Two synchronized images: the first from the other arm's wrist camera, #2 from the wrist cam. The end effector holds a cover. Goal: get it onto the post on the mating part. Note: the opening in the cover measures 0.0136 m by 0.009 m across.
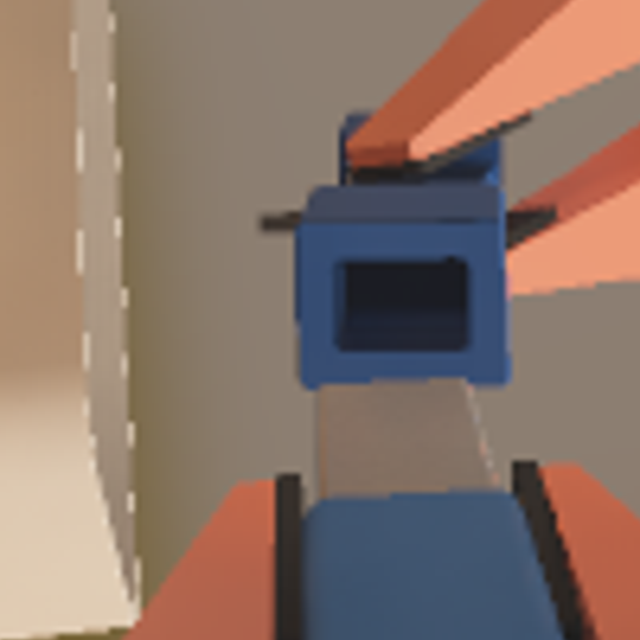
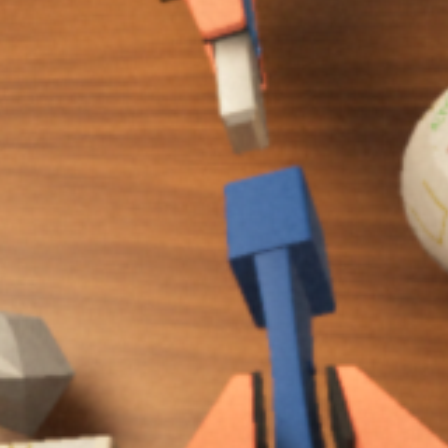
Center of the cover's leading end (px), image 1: (401, 304)
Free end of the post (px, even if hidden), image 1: (393, 426)
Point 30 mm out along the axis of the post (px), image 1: (381, 342)
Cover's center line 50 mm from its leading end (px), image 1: (417, 211)
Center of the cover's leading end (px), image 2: (274, 210)
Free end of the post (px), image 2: (245, 137)
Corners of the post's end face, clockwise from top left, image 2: (226, 123), (254, 116), (265, 150), (238, 156)
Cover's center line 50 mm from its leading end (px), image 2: (299, 419)
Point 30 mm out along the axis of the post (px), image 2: (257, 237)
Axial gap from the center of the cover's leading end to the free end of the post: 25.7 mm
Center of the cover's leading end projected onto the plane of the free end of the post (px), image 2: (263, 126)
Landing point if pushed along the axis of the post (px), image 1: (414, 371)
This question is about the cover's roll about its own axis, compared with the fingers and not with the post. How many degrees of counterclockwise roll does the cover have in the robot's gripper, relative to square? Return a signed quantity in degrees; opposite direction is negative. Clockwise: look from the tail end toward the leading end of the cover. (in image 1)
12
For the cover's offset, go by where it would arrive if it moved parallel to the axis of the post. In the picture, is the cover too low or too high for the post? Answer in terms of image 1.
It's too high in the picture.
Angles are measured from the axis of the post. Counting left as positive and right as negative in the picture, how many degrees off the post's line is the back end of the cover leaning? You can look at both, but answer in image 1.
-5°
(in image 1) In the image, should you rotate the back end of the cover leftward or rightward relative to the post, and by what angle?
Leftward, 5°
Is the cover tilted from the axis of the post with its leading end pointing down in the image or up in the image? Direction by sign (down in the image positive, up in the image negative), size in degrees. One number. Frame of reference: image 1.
0
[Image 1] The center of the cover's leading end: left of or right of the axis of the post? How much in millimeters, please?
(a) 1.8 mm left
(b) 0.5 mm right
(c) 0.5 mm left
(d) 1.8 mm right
d
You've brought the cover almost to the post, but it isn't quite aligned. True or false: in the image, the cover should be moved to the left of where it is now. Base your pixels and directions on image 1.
True
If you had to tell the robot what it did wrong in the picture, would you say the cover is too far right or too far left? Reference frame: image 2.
I'd say it's too far right.
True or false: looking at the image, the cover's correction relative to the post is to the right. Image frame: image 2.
False
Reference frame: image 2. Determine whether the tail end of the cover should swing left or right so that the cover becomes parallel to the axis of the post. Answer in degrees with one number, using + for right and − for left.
1
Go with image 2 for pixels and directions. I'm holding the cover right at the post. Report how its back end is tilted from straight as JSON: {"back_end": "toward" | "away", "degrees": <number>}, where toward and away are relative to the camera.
{"back_end": "toward", "degrees": 5}
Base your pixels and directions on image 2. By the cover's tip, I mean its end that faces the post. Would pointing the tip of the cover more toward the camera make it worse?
No
